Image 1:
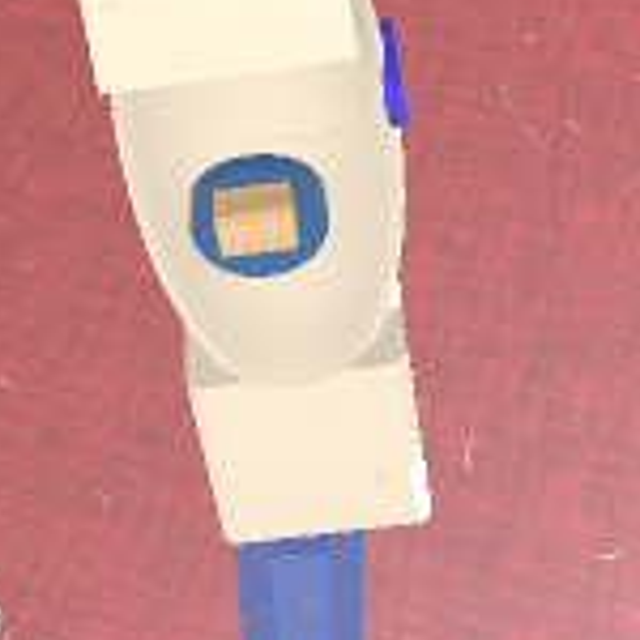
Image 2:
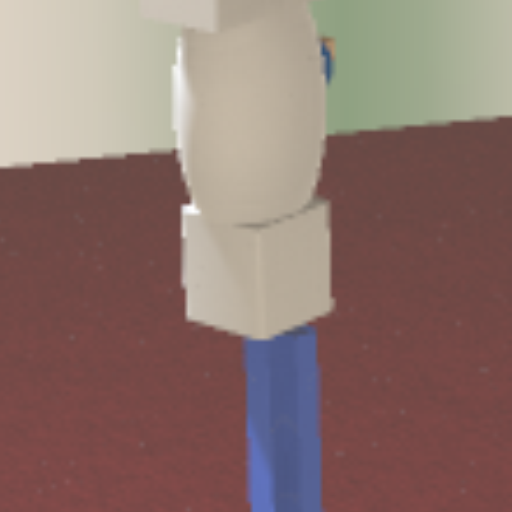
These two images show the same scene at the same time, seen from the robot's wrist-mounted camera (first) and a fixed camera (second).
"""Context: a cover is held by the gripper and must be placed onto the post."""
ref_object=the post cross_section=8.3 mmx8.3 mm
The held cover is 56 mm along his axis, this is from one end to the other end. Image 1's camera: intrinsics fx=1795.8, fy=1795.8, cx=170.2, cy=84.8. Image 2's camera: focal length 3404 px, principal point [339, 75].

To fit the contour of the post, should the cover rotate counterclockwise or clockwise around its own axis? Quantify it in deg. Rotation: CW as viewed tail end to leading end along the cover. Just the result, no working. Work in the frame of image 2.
0°
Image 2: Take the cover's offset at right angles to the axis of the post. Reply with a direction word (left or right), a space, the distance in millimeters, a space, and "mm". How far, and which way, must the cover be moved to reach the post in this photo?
right 2.4 mm
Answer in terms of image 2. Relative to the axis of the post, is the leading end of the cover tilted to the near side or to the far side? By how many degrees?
Far side, 10°
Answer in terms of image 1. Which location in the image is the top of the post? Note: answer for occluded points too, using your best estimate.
[296, 498]
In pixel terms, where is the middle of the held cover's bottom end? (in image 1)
[321, 458]
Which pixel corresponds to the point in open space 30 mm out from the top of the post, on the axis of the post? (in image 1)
[284, 171]
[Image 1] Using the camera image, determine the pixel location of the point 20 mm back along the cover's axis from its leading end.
[276, 221]
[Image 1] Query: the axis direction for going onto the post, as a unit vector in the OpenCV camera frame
[0.07, 0.73, 0.68]
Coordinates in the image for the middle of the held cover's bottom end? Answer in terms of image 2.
[259, 315]
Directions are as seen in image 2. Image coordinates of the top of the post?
[280, 330]
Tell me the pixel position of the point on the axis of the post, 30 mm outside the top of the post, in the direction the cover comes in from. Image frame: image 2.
[271, 80]
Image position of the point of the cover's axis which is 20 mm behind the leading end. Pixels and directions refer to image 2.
[252, 155]
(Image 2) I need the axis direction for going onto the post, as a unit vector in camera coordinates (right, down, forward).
[0.03, 0.99, 0.13]
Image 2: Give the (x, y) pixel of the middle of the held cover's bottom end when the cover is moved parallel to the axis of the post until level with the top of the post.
[259, 330]
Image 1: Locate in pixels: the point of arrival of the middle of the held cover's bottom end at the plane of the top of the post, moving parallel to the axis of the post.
[321, 475]
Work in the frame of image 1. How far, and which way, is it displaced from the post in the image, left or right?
1.7 mm right
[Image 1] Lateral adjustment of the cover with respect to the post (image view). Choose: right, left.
Left
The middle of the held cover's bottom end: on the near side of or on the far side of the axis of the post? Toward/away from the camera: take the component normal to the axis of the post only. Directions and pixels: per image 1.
Far side
